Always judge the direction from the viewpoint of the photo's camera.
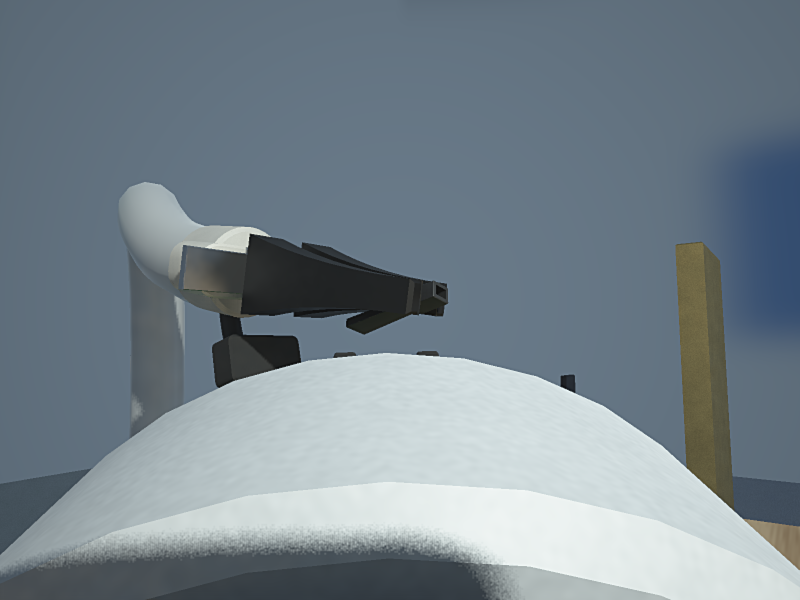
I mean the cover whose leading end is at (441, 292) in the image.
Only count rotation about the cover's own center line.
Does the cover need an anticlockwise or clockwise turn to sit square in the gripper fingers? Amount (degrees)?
anticlockwise, 18°

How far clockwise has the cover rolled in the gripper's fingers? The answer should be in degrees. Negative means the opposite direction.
18

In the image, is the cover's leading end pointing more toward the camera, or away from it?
toward
